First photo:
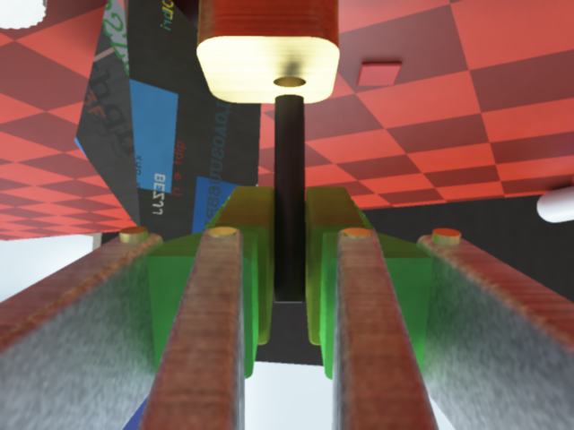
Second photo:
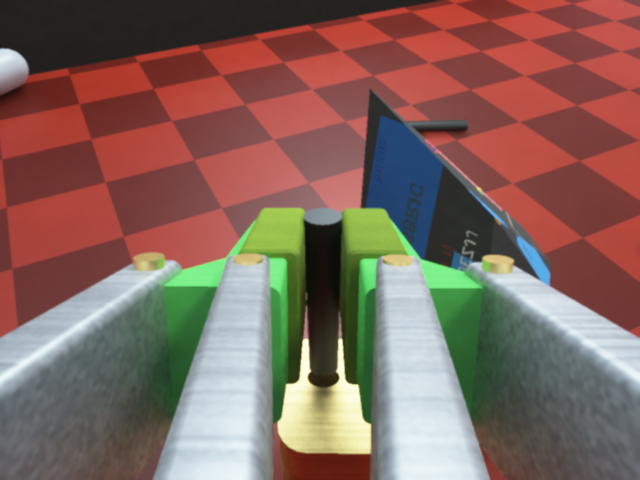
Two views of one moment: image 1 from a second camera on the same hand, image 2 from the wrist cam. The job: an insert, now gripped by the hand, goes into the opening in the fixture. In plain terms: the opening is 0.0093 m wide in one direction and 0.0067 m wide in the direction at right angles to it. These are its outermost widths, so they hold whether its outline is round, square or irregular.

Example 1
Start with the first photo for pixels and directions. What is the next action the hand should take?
It's lined up and straight, so slide it straight in.
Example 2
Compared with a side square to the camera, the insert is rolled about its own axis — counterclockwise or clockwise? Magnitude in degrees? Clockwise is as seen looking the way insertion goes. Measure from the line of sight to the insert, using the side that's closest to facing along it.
0°
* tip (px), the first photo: x=289, y=98
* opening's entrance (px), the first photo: x=289, y=82
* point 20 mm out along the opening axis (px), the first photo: x=289, y=152
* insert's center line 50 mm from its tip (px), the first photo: x=289, y=283
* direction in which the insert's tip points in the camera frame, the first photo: [0.00, -0.98, 0.19]
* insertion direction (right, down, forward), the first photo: [0.01, -0.98, 0.19]
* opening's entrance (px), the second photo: x=323, y=377
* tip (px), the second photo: x=323, y=367
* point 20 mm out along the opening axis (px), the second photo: x=323, y=333
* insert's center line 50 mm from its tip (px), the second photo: x=322, y=232
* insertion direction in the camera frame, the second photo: [0.00, 0.74, 0.67]
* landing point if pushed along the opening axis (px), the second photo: x=323, y=376
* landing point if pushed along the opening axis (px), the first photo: x=289, y=82
